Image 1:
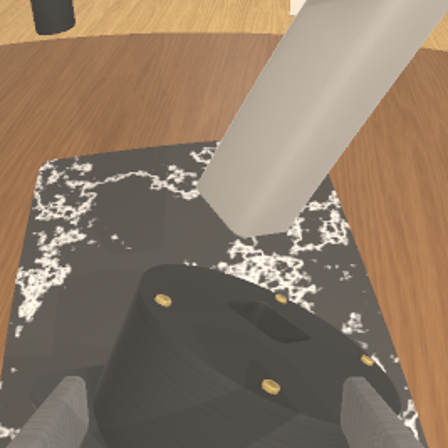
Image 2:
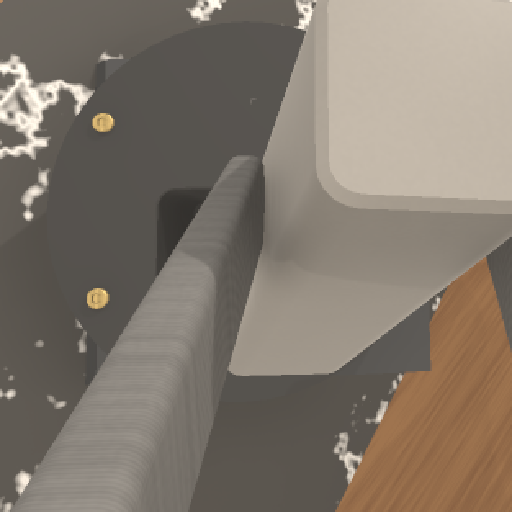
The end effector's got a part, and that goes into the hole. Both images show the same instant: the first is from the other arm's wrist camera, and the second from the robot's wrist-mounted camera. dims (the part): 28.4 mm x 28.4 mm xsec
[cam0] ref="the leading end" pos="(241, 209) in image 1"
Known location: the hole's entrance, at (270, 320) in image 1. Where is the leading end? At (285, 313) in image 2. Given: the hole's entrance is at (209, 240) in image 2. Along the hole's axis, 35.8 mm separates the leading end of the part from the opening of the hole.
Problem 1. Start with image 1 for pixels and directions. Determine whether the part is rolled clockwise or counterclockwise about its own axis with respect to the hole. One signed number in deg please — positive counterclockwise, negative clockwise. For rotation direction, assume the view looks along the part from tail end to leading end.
-1
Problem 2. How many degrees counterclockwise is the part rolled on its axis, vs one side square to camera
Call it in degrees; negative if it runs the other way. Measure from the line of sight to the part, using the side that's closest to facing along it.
-33
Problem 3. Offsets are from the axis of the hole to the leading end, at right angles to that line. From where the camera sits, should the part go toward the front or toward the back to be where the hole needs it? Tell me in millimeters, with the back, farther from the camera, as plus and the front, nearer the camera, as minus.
+12 mm
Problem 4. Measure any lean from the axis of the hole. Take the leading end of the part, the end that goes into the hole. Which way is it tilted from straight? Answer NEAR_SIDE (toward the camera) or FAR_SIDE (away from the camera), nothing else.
FAR_SIDE
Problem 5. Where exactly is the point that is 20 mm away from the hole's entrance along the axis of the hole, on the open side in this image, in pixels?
(293, 276)
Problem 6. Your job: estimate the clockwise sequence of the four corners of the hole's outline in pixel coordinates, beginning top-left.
(222, 301), (262, 300), (315, 338), (279, 343)
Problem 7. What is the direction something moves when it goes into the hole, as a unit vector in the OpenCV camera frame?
[-0.45, 0.82, 0.35]
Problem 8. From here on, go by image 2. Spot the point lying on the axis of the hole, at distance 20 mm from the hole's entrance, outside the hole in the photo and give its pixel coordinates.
(194, 239)
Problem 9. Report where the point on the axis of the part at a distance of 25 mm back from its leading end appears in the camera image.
(302, 288)
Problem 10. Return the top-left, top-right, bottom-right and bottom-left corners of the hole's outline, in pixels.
(157, 190), (262, 187), (262, 291), (155, 295)
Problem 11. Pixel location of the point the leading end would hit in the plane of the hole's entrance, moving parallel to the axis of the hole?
(298, 304)
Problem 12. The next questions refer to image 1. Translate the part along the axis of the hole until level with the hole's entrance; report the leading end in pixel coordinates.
(199, 295)
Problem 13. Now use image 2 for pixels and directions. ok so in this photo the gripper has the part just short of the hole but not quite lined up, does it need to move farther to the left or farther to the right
farther to the left
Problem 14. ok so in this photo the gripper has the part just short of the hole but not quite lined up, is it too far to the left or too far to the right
too far to the right
